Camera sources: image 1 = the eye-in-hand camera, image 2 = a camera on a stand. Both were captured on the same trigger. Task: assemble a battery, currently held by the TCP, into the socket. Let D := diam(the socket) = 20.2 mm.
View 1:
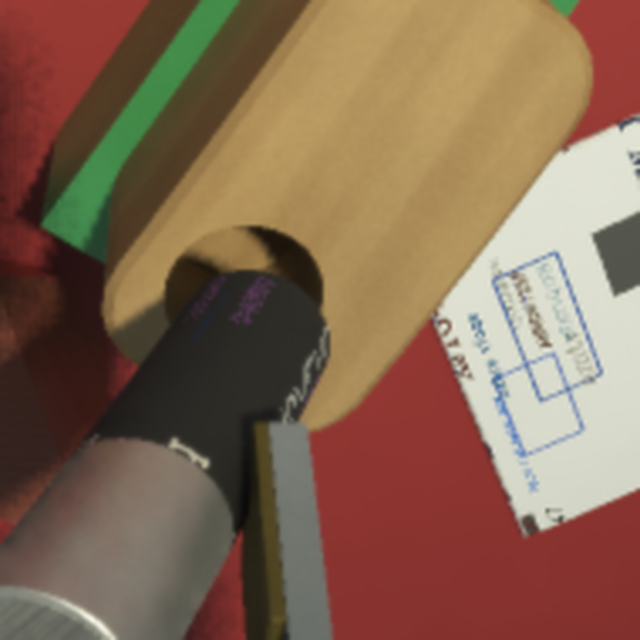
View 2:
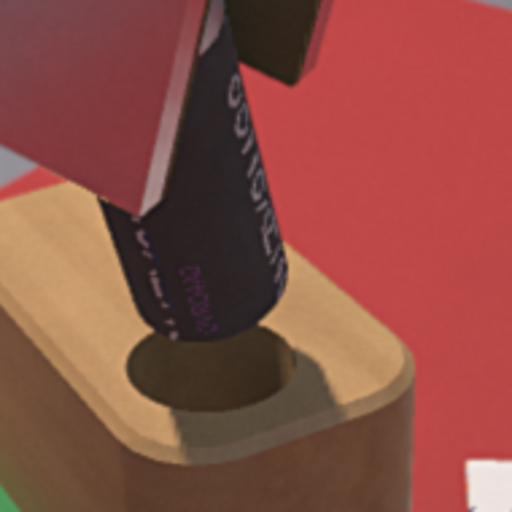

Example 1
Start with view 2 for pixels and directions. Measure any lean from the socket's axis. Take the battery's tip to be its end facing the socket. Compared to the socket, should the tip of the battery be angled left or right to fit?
Left.
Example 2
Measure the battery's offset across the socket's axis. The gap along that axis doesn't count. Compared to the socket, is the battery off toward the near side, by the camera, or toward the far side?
Toward the far side, 0.8 mm.
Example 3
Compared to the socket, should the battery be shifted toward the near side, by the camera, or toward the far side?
Toward the near side, 0.8 mm.
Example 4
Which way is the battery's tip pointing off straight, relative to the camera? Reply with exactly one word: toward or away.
away
